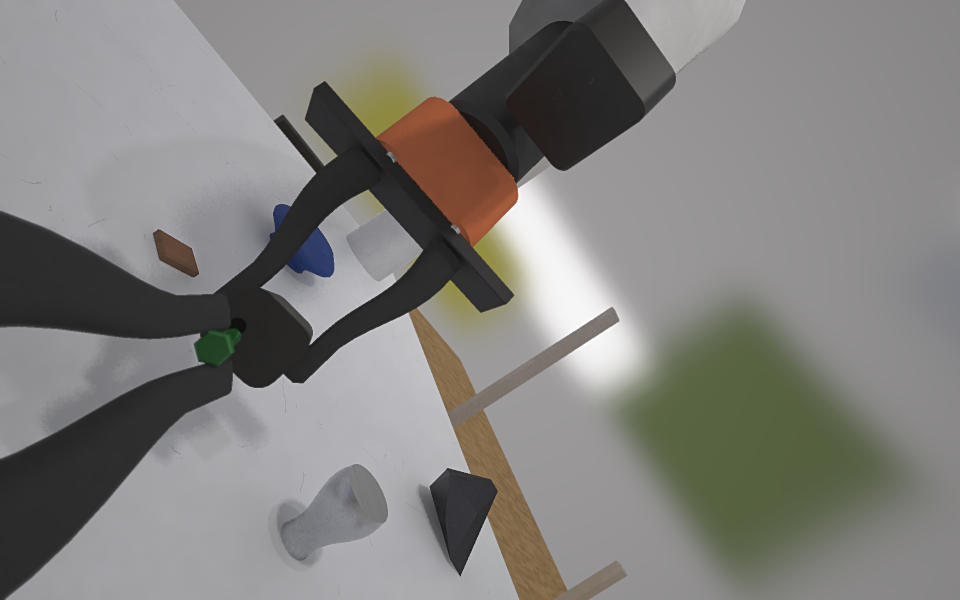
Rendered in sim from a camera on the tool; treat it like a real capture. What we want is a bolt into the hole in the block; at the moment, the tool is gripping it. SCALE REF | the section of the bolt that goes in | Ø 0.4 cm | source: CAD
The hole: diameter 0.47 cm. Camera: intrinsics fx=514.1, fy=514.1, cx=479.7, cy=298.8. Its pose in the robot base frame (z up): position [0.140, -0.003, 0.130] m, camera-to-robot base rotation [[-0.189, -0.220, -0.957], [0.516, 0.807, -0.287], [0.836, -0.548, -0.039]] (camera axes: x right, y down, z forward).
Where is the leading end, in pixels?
[232, 336]
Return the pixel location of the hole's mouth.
[237, 326]
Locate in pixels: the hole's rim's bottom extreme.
[237, 334]
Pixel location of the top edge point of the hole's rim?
[237, 317]
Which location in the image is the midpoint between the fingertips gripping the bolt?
[224, 343]
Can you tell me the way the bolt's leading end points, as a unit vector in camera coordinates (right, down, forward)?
[-0.33, -0.01, 0.95]
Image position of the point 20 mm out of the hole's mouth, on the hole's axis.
[223, 328]
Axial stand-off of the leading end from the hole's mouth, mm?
Hard to tell from nearly end-on: roughly 0 to 16 mm. A look from the side would settle it.
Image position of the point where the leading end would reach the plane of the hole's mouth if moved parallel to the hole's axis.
[239, 334]
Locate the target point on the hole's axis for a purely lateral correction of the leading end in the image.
[230, 327]
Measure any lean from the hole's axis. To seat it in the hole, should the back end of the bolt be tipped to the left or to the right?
left
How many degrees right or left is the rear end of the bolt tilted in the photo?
2° right.
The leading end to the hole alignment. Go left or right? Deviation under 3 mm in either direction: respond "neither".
neither
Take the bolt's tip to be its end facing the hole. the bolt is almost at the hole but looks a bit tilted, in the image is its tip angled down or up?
its tip is angled up.
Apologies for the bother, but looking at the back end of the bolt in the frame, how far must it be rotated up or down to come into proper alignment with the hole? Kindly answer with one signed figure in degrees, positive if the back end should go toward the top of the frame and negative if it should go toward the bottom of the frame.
+2°
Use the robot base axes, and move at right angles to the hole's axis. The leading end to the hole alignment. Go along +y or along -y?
-y
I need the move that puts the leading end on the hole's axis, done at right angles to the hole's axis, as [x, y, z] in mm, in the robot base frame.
[0.7, -2.0, 0.8]
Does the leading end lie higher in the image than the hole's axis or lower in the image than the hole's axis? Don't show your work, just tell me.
lower
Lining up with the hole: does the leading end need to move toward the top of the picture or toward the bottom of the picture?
up
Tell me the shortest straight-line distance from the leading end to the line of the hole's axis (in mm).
2.3 mm
